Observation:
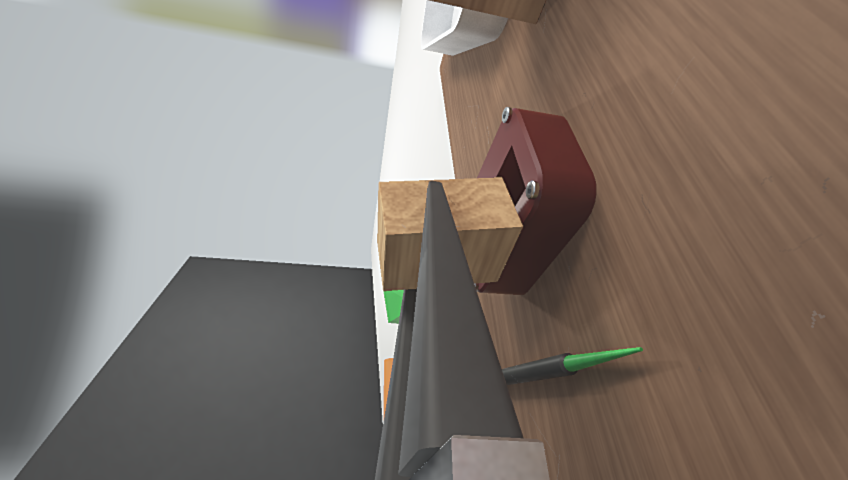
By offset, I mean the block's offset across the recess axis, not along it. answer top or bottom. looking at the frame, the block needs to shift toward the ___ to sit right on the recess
top
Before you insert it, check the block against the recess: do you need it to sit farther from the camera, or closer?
Farther
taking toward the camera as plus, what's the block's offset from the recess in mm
+13.1 mm
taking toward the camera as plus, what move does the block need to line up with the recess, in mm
-13.1 mm
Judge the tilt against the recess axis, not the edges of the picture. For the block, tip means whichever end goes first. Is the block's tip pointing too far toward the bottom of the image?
No
